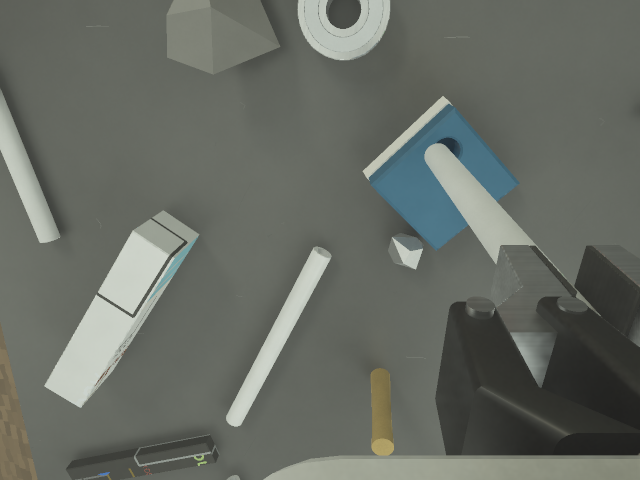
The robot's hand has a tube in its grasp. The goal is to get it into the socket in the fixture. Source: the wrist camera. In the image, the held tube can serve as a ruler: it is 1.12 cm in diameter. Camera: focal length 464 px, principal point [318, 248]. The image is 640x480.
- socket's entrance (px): [446, 152]
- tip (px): [436, 155]
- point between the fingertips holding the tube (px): [550, 283]
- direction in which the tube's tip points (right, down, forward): [0.00, -0.46, 0.89]
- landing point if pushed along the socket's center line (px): [432, 150]
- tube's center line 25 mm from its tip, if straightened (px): [449, 170]
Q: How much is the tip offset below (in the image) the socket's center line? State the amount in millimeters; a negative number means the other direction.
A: -0.7
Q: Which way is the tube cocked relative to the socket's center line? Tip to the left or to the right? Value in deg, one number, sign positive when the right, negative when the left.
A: -1
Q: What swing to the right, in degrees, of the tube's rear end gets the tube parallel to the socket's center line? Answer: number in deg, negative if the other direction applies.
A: -1
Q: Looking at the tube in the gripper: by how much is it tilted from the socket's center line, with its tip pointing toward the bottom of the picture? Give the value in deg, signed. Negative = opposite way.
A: -2
